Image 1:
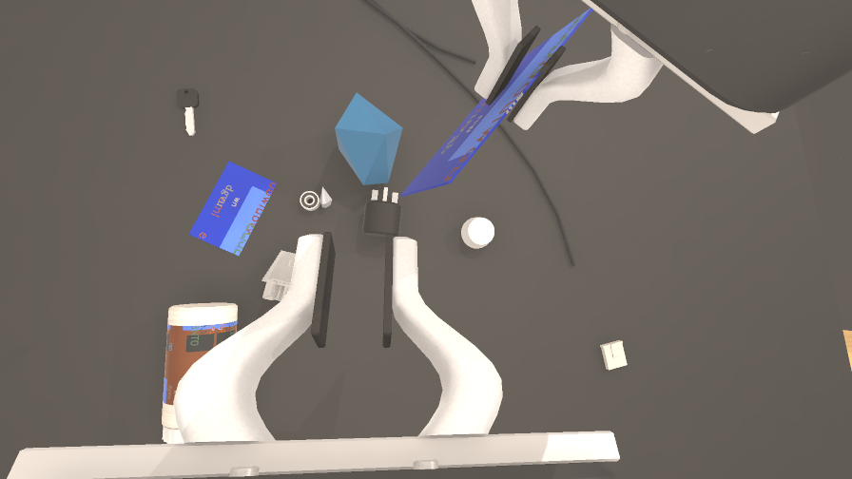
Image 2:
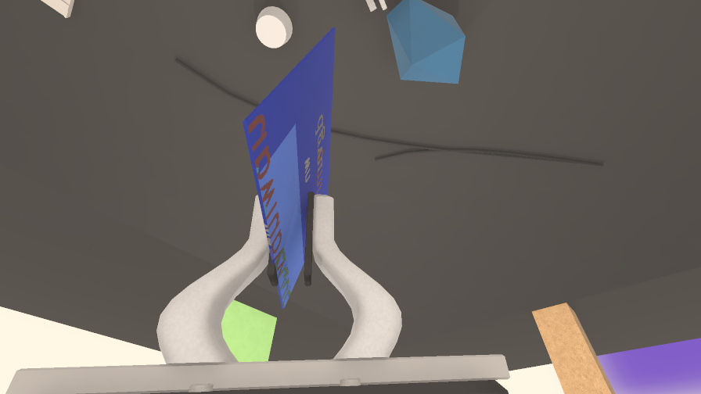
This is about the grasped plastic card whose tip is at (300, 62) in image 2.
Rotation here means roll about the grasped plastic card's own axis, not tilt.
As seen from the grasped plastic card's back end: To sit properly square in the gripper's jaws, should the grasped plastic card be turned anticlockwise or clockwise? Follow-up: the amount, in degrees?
Clockwise, 19°
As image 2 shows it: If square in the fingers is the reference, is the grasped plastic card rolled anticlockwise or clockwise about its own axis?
Clockwise
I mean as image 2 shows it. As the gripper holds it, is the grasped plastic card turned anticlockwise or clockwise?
Clockwise
